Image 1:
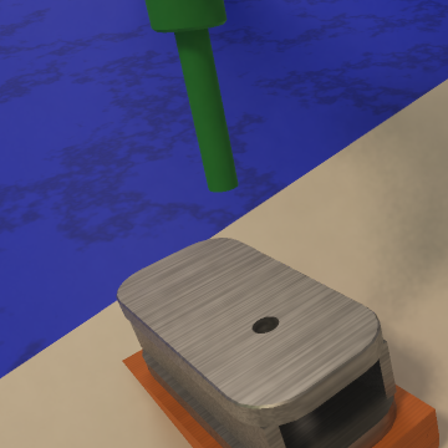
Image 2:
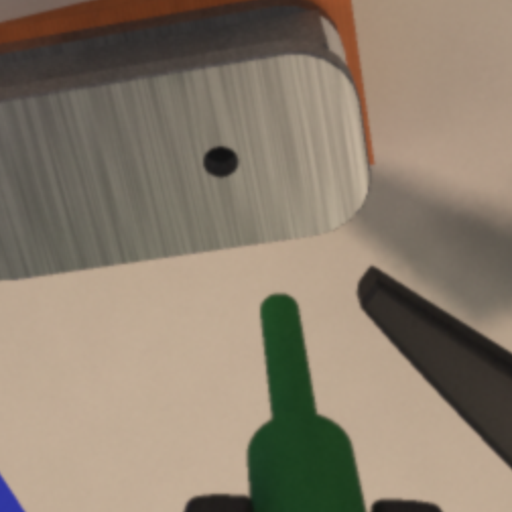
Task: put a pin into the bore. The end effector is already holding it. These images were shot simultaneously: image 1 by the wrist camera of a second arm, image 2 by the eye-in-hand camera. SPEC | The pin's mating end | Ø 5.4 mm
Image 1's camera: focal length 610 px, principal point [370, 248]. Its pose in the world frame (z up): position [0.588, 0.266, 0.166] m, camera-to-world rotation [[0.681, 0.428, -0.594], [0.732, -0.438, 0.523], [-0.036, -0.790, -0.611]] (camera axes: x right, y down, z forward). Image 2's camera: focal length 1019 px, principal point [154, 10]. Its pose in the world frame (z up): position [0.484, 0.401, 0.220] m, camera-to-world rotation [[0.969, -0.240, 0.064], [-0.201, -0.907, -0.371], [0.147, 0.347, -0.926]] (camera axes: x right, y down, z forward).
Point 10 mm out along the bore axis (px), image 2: [222, 194]
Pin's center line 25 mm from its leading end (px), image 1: [193, 42]
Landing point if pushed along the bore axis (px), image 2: [262, 170]
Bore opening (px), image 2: [220, 162]
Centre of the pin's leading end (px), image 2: [279, 310]
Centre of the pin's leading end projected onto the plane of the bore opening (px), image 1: [272, 343]
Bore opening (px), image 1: [265, 324]
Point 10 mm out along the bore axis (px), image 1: [253, 287]
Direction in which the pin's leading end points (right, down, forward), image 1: [0.08, 0.89, 0.45]
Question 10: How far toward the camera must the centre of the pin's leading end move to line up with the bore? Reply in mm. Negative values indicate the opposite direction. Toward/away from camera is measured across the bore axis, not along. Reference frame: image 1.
-7
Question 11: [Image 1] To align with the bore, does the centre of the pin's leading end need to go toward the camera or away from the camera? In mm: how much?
Away, 7 mm
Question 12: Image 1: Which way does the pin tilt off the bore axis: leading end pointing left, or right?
Left
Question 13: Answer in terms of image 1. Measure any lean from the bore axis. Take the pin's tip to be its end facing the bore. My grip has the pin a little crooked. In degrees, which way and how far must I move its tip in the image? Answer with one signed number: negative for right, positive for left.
-5°
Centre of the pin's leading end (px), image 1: [223, 186]
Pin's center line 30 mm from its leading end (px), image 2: [302, 470]
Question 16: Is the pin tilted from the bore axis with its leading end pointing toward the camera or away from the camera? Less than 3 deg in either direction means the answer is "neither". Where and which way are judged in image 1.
neither
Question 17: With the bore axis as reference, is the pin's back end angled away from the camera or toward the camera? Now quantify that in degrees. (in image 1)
Away, 1 deg
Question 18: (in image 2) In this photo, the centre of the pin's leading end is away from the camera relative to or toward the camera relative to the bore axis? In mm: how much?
Away, 2 mm
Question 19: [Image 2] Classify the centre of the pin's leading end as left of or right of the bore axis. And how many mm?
Right, 7 mm
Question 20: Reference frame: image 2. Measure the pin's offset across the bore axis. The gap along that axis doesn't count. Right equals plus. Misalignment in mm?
7 mm
